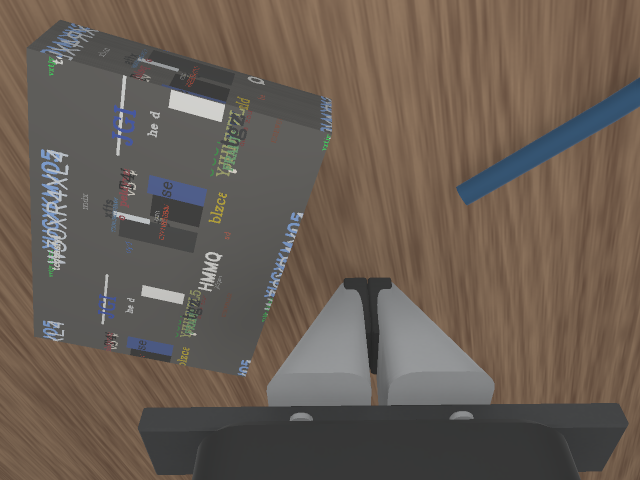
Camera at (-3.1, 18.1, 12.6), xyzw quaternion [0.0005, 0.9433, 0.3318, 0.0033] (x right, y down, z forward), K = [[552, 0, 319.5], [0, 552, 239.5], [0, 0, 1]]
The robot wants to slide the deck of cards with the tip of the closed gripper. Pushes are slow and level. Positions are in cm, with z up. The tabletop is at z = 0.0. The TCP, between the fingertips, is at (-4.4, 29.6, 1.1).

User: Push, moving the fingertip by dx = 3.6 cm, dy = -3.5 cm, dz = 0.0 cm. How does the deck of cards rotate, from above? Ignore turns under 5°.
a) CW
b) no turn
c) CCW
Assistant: c
